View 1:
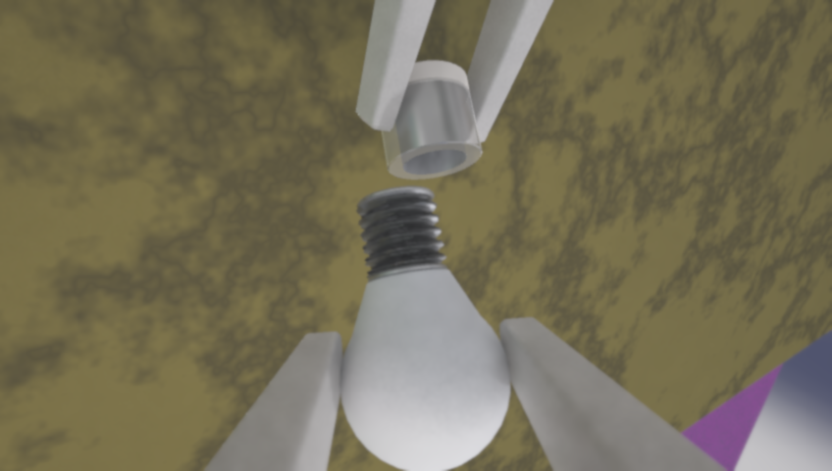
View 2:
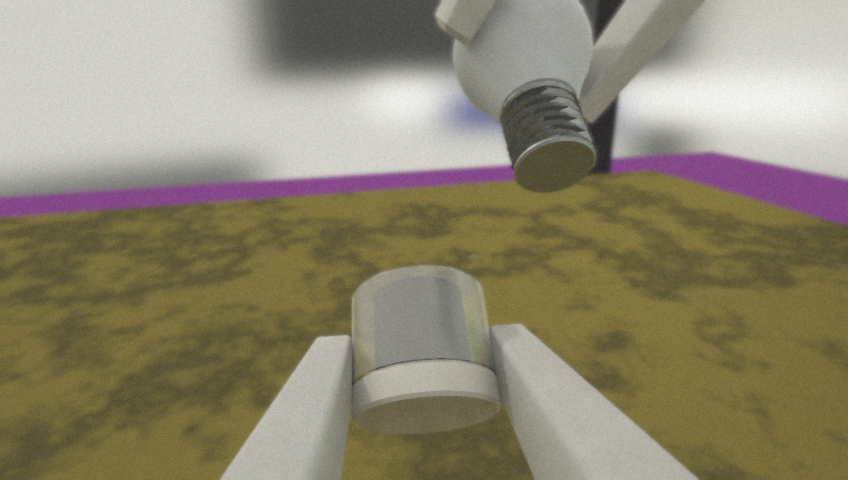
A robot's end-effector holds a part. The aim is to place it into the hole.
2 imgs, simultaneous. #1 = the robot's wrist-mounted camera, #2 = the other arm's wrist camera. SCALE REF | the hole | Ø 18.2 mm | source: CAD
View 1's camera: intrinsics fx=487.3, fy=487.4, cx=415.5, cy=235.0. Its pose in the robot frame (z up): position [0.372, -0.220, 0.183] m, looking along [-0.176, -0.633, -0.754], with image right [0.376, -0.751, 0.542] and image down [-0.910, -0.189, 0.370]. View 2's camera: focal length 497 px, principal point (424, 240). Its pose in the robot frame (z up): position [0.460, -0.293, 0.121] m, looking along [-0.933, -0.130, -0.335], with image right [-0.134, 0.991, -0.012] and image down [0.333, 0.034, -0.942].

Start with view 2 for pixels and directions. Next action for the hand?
Shift the part 31.8 mm left and 11.3 mm to the far side. Then slide it straight in.
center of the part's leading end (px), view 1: (395, 198)
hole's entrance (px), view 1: (435, 162)
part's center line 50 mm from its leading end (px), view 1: (436, 449)
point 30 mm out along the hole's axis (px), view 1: (454, 267)
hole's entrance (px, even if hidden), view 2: (417, 297)
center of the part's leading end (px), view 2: (555, 168)
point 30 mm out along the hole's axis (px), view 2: (408, 185)
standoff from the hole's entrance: 17.8 mm
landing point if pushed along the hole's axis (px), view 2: (577, 242)
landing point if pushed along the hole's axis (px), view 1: (382, 121)
